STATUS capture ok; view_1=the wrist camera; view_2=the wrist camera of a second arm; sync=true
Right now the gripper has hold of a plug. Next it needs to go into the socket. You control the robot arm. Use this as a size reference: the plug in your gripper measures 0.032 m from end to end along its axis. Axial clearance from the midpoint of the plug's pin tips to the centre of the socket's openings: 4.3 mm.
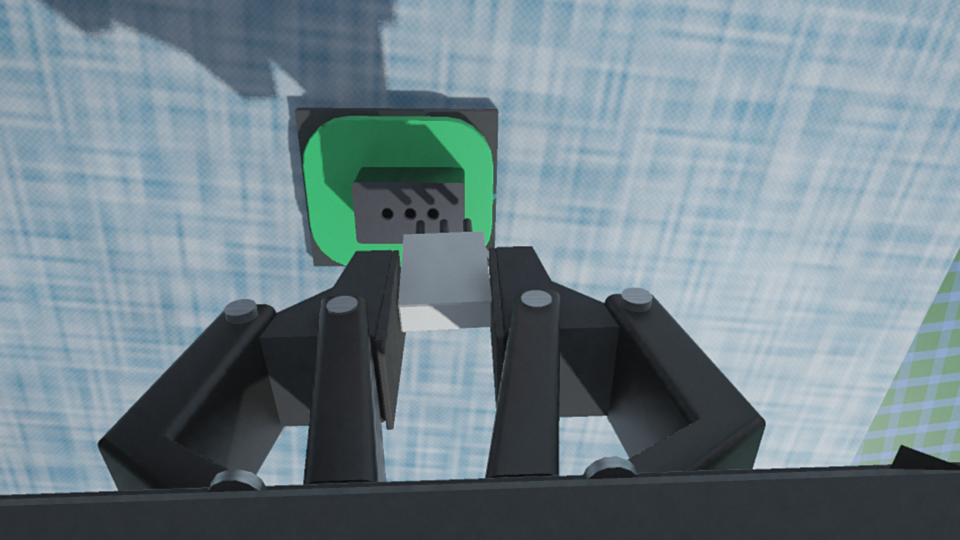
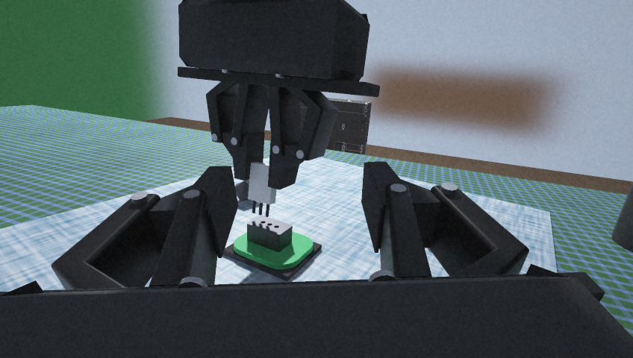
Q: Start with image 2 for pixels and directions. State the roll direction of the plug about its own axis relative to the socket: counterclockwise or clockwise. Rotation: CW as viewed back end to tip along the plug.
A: counterclockwise
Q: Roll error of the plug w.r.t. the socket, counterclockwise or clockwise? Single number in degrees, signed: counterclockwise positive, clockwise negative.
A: +2
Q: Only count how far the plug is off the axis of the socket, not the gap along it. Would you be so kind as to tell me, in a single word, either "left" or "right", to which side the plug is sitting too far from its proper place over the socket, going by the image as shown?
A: left
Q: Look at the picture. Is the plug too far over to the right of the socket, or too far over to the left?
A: left
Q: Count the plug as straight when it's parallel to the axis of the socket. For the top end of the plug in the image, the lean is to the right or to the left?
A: right
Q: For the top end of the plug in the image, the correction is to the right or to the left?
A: left
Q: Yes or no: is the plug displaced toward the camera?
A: No
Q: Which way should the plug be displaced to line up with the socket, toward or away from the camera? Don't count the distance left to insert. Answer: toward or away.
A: toward
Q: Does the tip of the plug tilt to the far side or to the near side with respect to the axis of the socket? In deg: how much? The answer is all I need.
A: 9° to the near side
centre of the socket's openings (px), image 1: (409, 213)
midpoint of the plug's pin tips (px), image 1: (443, 222)
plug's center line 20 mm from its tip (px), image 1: (445, 277)
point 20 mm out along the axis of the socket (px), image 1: (402, 250)
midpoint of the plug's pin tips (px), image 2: (260, 214)
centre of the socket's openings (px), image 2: (269, 224)
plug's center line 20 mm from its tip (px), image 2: (263, 183)
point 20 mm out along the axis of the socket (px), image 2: (270, 194)
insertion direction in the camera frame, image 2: [-0.07, 0.94, 0.33]
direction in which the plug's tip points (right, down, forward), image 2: [-0.12, 0.98, 0.16]
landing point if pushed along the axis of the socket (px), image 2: (260, 220)
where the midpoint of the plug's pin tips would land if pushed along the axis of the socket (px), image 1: (444, 215)
